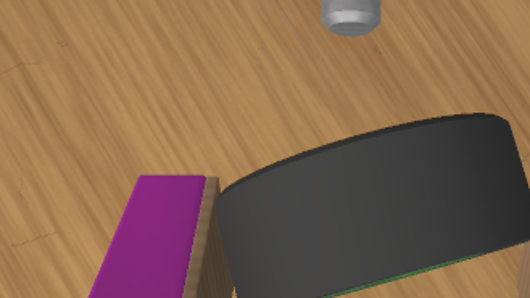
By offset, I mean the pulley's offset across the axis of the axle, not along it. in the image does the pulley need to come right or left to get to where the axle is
left

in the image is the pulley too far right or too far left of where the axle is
too far right

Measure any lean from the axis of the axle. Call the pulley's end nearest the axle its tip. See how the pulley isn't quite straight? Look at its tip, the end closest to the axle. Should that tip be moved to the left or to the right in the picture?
Right

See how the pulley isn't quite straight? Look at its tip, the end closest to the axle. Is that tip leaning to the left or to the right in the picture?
Left

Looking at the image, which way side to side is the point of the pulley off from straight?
Left
